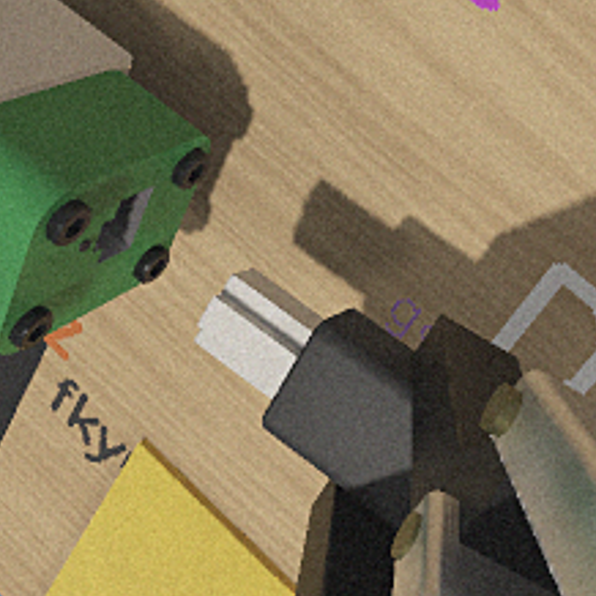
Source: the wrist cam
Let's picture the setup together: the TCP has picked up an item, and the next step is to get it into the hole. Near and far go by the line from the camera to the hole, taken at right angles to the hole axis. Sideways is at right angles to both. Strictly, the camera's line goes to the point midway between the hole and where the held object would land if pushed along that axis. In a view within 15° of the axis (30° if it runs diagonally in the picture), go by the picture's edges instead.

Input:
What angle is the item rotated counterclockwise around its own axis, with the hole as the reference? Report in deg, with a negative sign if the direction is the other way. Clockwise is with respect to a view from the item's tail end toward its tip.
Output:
-17

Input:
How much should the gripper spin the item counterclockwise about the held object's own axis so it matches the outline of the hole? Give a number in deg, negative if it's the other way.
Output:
17

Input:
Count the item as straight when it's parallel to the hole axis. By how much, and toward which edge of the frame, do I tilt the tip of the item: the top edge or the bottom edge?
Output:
2° toward the top edge

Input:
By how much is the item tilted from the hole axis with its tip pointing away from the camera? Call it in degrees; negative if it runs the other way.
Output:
0
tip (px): [223, 303]
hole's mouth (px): [125, 225]
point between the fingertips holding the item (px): [412, 435]
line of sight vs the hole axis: 66°
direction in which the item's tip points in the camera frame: [-0.81, -0.54, 0.23]
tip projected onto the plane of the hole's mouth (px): [125, 225]
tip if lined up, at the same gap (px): [223, 303]
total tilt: 2°
